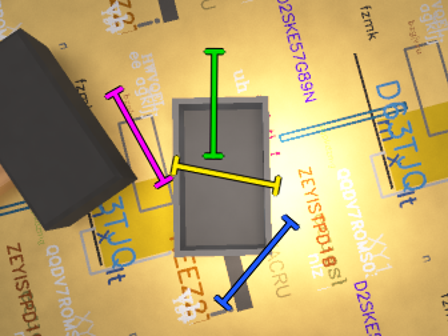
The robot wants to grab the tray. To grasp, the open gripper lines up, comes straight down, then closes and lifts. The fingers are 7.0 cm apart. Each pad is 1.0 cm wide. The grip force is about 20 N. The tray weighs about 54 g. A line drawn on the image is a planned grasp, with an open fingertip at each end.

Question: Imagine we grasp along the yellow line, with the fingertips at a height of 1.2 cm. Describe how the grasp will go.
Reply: It's held firmly, and lifts cleanly.
